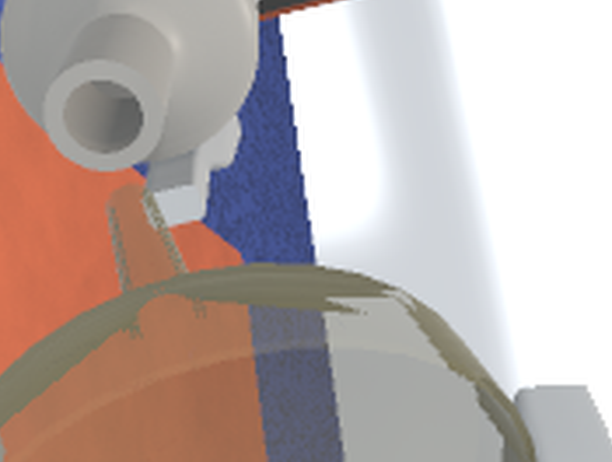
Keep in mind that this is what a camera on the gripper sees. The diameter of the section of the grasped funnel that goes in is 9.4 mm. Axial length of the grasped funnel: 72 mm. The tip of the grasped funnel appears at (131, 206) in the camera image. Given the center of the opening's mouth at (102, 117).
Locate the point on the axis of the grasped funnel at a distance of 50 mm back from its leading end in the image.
(201, 424)
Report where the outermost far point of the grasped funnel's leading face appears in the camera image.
(126, 228)
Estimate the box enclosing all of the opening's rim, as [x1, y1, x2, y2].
[63, 79, 143, 153]
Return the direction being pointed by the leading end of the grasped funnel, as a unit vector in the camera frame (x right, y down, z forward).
[-0.29, -0.45, 0.85]
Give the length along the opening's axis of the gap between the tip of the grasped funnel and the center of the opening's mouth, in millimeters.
11.1 mm
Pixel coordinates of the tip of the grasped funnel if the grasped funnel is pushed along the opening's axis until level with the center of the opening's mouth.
(138, 171)
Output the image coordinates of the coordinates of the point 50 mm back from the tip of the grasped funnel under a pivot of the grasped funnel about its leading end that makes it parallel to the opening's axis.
(83, 453)
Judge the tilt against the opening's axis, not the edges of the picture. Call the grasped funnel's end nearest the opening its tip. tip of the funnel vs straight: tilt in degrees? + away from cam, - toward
+8°
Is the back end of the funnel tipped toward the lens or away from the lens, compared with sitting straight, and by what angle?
Toward the lens, 8°
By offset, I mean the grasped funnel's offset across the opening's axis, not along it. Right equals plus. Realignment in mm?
-7.8 mm
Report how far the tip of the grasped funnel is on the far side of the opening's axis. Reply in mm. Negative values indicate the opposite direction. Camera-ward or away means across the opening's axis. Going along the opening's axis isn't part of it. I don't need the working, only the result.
7.6
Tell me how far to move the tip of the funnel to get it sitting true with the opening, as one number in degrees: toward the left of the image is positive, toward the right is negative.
-13°
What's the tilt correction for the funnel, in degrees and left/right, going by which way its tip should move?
13° right
